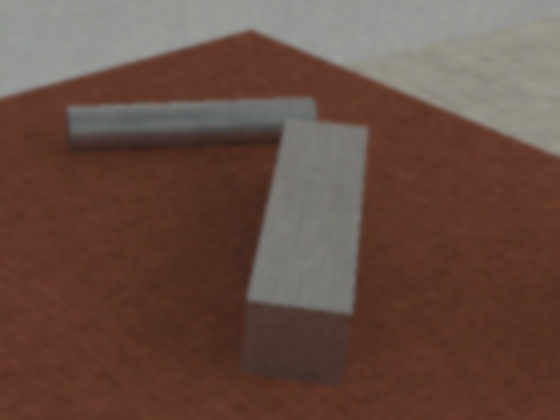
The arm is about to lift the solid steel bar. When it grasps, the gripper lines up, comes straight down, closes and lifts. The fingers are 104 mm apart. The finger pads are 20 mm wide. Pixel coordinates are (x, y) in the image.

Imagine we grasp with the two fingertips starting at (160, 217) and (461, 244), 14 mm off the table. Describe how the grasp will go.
It's held firmly, and lifts cleanly.
